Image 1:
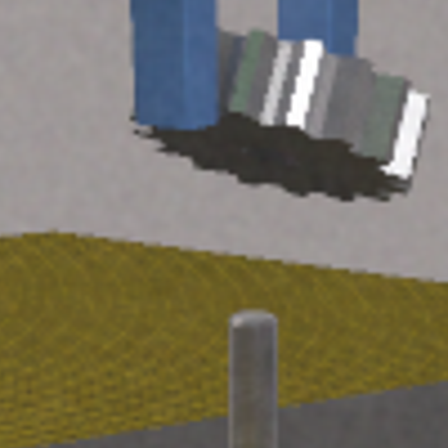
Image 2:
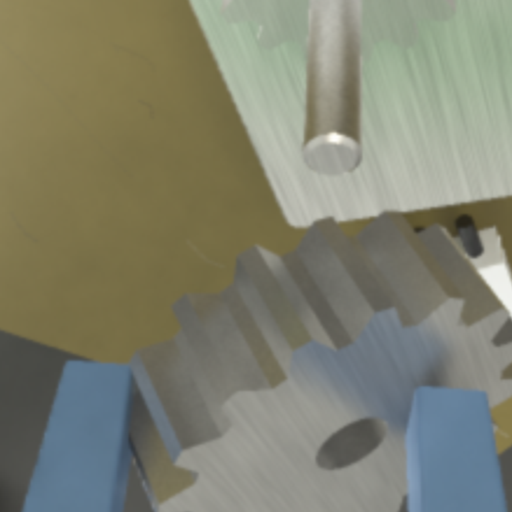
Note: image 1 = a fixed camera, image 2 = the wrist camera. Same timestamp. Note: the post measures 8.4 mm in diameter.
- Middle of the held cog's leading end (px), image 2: (299, 353)
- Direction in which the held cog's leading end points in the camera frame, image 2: [-0.39, -0.62, 0.68]

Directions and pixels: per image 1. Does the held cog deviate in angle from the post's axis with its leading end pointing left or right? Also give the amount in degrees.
Left, 13°

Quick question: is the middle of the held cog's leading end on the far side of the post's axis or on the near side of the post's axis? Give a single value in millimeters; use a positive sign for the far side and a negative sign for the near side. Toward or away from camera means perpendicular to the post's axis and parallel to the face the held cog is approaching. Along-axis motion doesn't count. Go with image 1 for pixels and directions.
-6.0

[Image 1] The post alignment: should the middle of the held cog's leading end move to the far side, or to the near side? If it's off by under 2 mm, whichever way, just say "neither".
Far side
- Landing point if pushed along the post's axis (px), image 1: (269, 324)
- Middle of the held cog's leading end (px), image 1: (269, 155)
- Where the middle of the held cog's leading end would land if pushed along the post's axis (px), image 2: (305, 184)
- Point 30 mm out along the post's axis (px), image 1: (253, 143)
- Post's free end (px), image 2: (332, 159)

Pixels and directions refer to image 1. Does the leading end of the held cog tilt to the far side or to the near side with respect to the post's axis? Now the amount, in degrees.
Near side, 25°

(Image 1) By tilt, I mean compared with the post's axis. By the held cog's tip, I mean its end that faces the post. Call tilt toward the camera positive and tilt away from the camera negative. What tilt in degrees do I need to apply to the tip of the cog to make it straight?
-25°
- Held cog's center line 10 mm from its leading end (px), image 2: (335, 415)
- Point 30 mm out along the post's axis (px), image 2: (329, 335)
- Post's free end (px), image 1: (253, 315)

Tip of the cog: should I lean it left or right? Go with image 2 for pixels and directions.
Right.
